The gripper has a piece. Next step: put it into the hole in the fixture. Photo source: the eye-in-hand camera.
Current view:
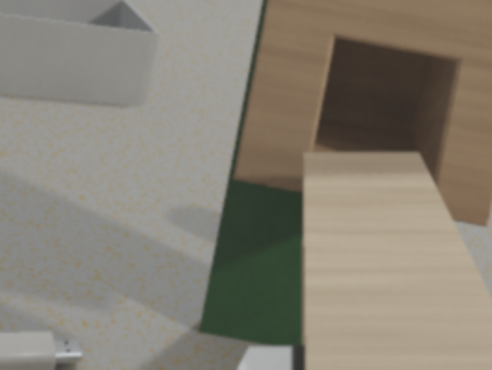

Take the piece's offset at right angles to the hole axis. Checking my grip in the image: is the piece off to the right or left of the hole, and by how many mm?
Left, 11.6 mm

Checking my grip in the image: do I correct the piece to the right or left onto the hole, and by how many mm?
Right, 11.6 mm

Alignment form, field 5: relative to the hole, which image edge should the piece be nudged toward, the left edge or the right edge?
Right edge

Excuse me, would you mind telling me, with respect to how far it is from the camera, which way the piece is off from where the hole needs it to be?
Too far from the camera

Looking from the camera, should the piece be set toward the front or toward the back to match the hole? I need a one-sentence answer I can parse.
It should be set toward the front.

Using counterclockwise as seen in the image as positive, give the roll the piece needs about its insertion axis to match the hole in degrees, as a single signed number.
-10

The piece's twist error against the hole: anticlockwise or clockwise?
The twist error is anticlockwise.

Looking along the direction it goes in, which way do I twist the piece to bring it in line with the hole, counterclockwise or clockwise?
Twist it 10° clockwise.
